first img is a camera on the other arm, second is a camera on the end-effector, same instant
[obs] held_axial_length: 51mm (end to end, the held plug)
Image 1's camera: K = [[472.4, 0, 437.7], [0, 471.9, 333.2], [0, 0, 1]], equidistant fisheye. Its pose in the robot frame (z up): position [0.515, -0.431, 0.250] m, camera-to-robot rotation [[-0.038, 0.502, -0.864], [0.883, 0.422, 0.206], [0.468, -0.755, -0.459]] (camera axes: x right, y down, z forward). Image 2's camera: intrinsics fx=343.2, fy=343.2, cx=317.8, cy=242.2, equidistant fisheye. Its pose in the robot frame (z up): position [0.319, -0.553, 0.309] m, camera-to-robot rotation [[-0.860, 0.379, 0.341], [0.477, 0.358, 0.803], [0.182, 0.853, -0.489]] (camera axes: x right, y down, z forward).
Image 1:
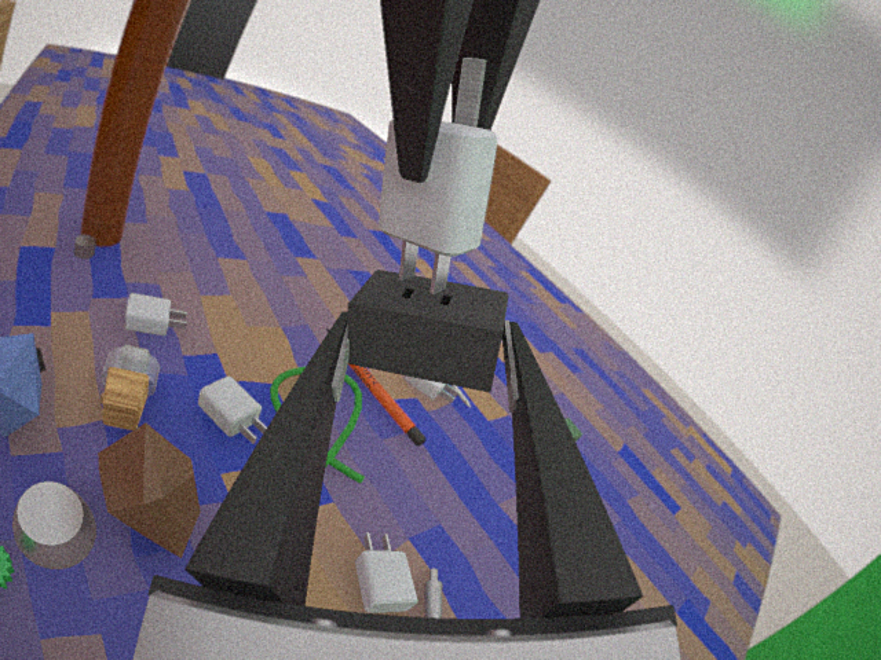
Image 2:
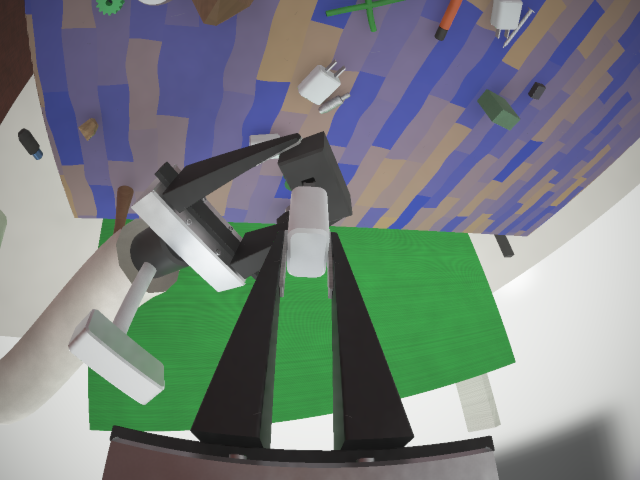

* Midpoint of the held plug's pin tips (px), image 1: (421, 284)
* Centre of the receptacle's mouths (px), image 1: (426, 296)
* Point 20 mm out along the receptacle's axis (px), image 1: (432, 237)
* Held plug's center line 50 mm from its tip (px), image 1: (442, 126)
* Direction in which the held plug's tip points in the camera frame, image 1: [-0.13, 0.86, 0.49]
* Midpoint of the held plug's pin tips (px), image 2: (308, 193)
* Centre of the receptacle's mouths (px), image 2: (312, 190)
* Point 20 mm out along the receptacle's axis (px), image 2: (311, 210)
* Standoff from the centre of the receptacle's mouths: 4.4 mm
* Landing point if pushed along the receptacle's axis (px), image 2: (308, 189)
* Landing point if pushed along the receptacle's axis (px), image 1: (420, 297)
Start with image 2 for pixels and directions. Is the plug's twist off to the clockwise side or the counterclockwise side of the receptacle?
clockwise
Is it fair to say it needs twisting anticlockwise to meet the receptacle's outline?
Yes
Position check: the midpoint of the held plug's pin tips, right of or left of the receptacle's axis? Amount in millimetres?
Left, 2.1 mm
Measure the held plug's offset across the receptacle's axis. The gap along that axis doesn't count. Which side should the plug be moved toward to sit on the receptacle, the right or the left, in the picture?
right
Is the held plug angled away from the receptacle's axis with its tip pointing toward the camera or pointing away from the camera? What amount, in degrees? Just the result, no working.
Toward, 0.9°
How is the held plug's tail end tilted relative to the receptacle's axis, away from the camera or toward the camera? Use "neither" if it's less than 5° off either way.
neither
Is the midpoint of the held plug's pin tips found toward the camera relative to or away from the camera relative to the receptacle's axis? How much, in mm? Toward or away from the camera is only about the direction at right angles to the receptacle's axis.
Toward, 0.8 mm
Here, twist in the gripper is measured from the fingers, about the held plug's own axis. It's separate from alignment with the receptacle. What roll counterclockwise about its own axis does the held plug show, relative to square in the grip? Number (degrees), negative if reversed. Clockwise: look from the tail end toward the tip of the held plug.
-1.6
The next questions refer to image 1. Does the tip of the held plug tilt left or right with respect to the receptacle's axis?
Left
